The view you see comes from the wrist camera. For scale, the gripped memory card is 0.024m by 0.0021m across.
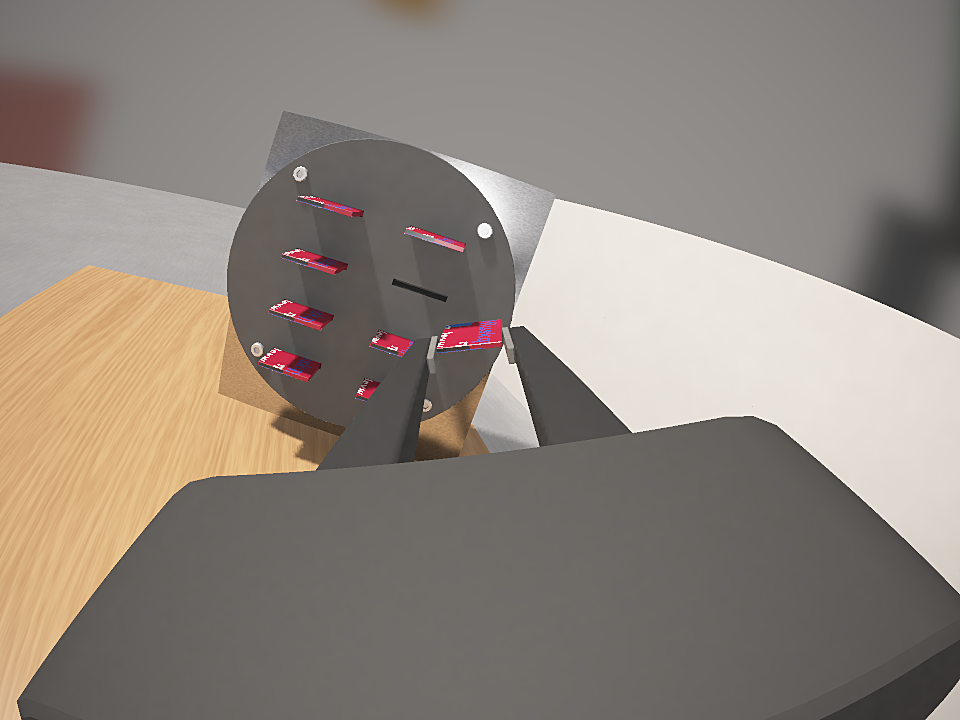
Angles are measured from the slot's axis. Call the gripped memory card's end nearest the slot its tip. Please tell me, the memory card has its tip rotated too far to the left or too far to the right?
Too far to the right.
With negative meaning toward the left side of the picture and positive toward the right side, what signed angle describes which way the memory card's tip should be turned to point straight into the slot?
-4°
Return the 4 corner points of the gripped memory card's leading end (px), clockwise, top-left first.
[446, 325], [502, 319], [502, 323], [446, 329]
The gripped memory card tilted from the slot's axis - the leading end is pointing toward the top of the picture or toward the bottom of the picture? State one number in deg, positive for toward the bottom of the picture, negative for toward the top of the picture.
-2
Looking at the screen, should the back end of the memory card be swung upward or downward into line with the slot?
upward
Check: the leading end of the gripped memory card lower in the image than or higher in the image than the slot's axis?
lower
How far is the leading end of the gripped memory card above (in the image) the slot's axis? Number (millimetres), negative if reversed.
-13.8
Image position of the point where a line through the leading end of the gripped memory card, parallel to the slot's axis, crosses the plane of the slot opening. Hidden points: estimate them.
[473, 320]
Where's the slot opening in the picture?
[419, 290]
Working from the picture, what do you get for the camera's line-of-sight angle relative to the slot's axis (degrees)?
11 deg
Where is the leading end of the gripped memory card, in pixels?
[474, 324]
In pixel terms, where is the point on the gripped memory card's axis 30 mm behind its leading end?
[469, 346]
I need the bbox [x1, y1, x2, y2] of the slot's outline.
[391, 278, 447, 302]
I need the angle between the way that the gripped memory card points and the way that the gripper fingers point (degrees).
4 deg
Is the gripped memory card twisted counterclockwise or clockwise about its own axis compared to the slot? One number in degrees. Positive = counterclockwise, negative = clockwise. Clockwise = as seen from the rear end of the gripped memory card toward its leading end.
26
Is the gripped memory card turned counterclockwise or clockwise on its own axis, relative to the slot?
counterclockwise
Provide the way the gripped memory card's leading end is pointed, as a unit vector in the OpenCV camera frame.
[0.04, -0.33, 0.94]
